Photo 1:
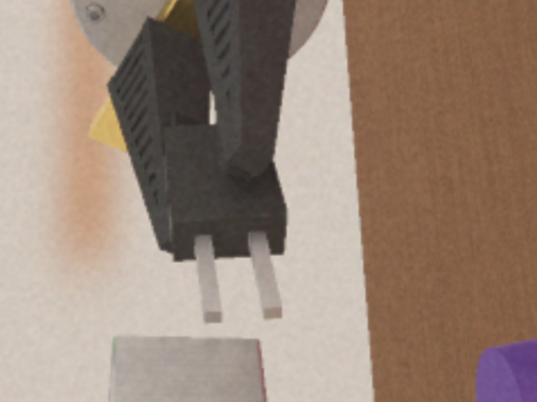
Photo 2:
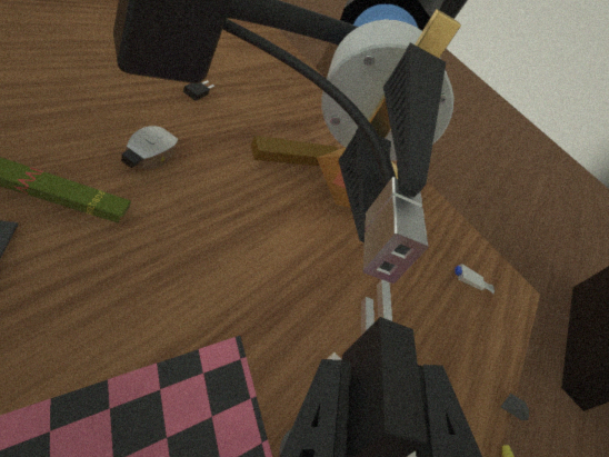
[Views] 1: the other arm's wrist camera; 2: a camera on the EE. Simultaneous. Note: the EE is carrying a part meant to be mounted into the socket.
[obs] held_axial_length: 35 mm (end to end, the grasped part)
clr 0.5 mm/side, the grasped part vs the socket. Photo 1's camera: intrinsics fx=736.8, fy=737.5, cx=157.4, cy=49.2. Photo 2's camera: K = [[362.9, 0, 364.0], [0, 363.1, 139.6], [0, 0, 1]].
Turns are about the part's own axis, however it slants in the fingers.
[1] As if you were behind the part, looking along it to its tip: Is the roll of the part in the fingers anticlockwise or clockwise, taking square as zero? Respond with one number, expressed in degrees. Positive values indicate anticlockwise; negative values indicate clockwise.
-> -29.4
